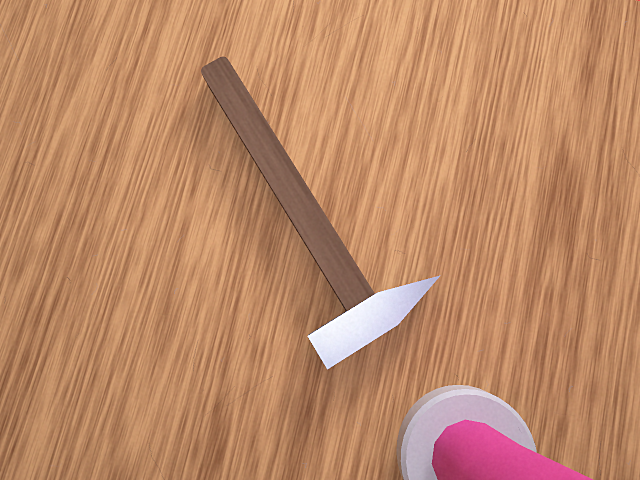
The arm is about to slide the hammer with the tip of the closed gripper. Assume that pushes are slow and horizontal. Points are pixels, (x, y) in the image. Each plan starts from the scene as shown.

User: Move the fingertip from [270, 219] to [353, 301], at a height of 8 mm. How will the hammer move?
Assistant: It slides, and turns clockwise by about 25° (seen from above).

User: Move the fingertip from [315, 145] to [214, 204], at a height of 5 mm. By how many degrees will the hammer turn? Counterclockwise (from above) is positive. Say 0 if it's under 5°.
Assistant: 30

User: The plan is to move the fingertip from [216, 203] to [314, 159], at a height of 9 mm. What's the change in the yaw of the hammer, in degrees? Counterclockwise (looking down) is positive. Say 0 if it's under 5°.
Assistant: -22

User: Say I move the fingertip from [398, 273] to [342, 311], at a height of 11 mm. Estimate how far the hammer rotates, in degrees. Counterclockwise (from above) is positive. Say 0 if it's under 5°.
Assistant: 0

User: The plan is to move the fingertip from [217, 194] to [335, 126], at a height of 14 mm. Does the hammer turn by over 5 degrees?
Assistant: Yes

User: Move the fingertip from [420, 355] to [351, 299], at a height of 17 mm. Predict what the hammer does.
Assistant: It slides along with almost no turn.
